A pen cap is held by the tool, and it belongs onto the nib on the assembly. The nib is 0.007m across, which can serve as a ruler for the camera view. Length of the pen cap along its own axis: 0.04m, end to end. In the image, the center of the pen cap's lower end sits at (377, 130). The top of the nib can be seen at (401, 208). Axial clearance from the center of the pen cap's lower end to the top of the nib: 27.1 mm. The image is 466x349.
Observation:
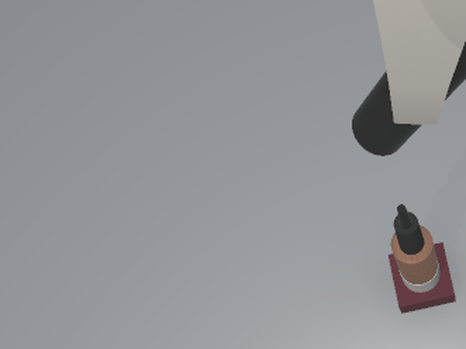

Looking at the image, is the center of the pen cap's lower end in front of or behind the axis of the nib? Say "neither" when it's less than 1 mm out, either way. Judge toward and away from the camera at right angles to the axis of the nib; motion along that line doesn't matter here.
Behind
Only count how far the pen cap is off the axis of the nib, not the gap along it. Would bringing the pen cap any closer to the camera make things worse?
No
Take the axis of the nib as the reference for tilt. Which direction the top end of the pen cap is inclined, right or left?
It is inclined to the right.
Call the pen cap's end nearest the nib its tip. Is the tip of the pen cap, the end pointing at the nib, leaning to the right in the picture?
No
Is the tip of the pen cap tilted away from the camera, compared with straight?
Yes
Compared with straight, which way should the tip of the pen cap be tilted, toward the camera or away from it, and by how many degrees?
Toward the camera, 10°
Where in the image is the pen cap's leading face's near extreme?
(383, 156)
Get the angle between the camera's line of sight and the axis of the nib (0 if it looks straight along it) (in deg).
24°
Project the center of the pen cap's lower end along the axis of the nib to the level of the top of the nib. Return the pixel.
(394, 185)
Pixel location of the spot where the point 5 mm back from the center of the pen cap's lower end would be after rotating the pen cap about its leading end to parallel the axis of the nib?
(373, 117)
